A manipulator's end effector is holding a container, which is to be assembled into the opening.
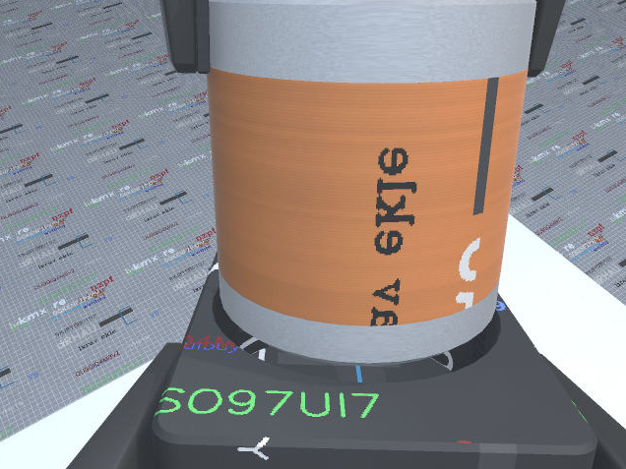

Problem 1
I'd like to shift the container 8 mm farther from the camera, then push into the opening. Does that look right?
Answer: No. Tilt the container's back end 3° farther from the camera, pivoting on its leading end. Then make that move, and guide it straight in.
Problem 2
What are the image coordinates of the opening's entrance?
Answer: x=354, y=302
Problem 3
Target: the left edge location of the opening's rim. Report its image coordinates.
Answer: x=216, y=291
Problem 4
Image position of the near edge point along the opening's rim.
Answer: x=349, y=381
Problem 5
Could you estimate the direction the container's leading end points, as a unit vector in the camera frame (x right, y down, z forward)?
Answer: [0.00, 0.93, 0.38]
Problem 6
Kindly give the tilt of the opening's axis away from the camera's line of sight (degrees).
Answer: 64°
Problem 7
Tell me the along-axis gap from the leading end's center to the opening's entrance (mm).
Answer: 6 mm
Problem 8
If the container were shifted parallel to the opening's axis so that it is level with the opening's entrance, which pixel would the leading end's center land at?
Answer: x=354, y=317
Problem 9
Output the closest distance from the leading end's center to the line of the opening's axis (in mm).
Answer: 8 mm
